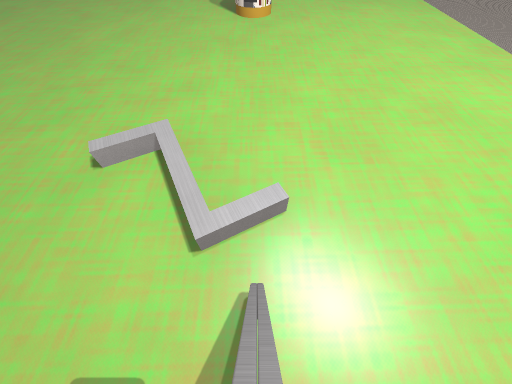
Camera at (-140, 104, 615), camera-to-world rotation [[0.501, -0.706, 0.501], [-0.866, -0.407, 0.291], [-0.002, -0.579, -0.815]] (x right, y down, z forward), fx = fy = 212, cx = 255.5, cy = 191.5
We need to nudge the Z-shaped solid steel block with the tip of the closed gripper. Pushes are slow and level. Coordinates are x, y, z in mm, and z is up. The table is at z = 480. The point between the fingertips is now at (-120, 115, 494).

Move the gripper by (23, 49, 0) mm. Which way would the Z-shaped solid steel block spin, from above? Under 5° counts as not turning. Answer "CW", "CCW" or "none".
none
